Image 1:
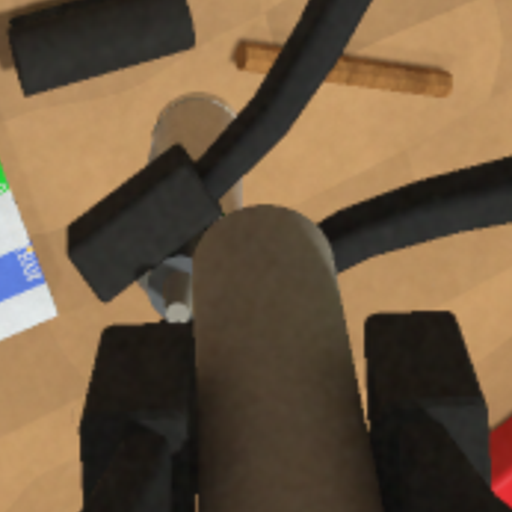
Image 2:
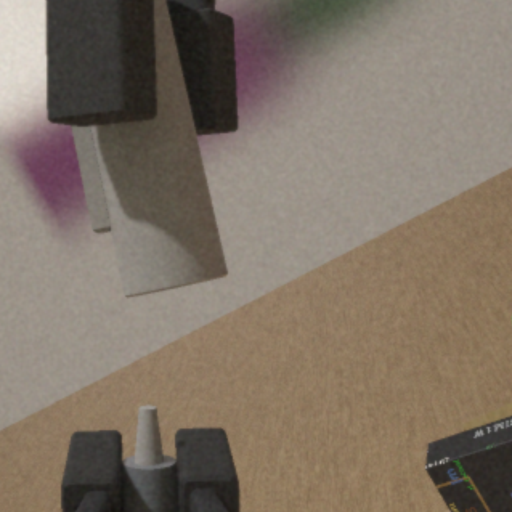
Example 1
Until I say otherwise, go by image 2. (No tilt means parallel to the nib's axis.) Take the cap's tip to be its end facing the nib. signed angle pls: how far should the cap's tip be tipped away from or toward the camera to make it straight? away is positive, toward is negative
+4°
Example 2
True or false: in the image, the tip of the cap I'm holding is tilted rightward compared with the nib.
True
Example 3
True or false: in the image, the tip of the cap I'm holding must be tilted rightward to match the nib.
False
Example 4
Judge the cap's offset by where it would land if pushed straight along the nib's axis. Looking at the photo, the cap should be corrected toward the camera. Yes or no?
No
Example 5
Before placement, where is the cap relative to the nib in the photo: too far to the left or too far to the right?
It's too far to the right.
